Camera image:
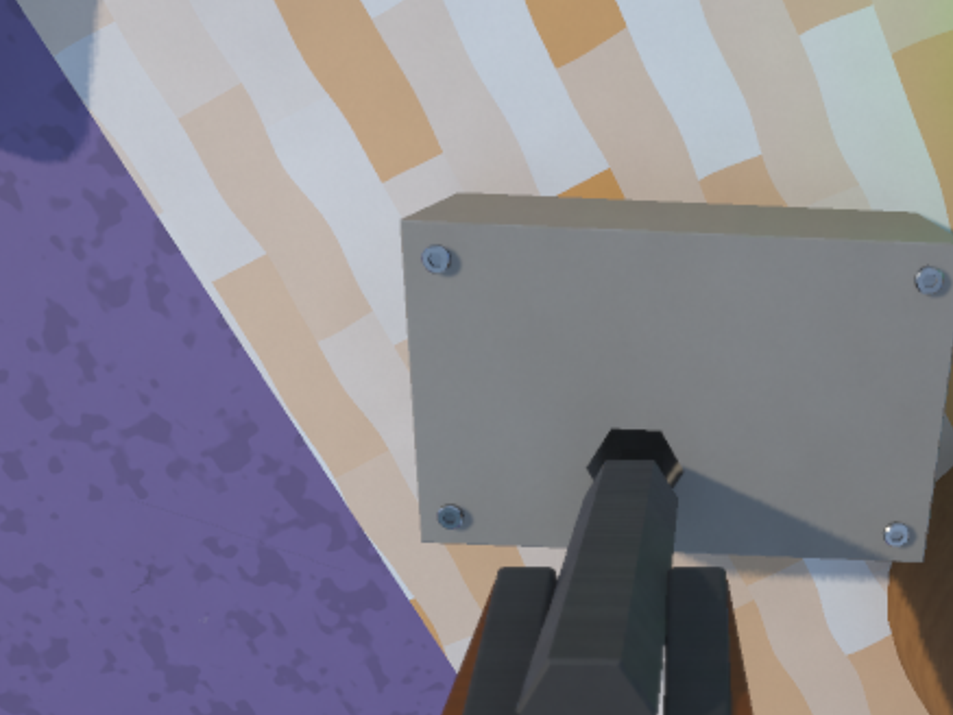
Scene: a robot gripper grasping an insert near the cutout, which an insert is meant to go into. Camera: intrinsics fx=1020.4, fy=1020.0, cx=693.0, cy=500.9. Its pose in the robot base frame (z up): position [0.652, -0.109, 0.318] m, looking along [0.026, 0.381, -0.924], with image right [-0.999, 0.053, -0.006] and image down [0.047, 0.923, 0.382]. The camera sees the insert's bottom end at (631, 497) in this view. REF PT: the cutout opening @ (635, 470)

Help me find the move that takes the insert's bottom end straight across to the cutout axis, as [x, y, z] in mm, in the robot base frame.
[-0.8, -3.8, 0.0]
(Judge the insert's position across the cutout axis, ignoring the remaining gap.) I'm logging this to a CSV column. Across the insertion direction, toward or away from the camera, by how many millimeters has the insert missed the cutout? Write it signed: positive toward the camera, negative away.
-3.9
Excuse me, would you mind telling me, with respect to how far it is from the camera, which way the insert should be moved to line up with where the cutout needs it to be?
Nearer the camera
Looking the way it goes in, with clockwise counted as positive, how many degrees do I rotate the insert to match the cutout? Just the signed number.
+2
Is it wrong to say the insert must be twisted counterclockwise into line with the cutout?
Yes
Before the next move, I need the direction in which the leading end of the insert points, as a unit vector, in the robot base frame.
[-0.02, 0.00, -1.00]
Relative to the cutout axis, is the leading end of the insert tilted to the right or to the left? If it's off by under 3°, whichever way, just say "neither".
neither
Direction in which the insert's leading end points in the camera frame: [0.02, -0.38, 0.92]
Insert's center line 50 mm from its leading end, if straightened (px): (605, 655)
